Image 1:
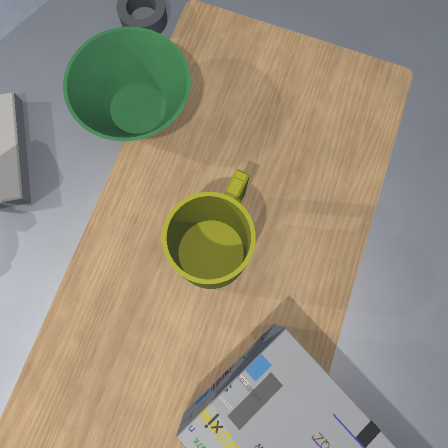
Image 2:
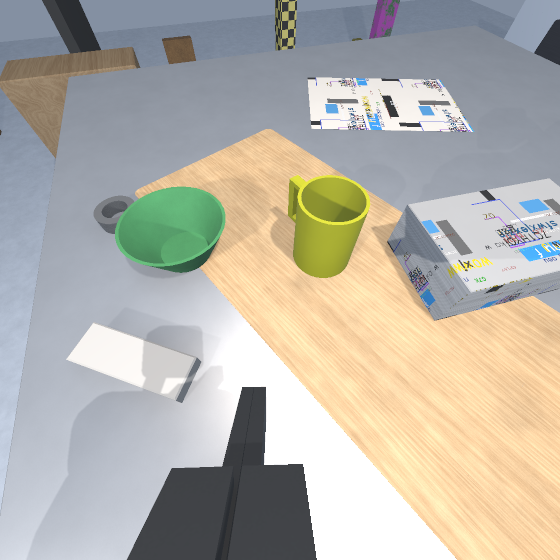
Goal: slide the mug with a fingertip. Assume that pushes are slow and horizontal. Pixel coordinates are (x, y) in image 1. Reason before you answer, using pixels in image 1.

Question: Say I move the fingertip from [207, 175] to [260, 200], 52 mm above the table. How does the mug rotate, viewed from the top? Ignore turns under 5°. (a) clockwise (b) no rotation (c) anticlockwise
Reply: Center of mass: [213, 240]
Looking along the push, its line passes 47 mm left of the center of mass.
Pushing on the left turns it clockwise.
Answer: a
